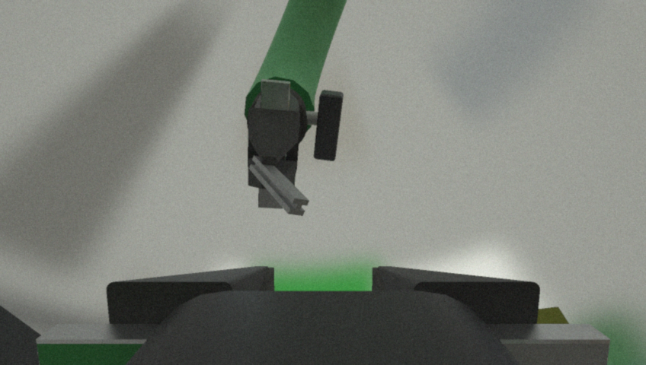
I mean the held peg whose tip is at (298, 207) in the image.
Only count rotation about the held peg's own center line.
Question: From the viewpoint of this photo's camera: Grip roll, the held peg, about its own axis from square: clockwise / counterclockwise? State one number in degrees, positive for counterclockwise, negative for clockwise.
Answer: -19
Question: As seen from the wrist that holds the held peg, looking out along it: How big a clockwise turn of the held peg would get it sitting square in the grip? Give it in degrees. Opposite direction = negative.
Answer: 19
